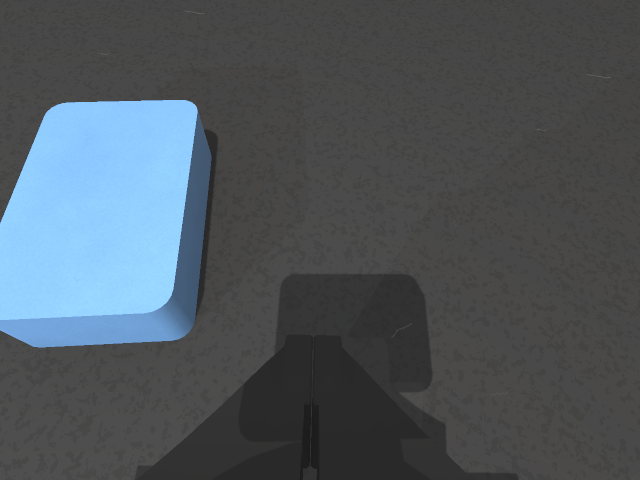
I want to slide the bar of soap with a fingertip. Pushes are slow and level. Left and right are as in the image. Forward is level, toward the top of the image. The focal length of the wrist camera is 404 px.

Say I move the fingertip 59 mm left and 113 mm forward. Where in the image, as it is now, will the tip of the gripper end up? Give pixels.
(171, 84)

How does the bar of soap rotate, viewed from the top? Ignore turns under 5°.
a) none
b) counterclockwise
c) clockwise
b

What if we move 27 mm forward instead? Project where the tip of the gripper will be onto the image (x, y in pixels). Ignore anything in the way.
(313, 274)
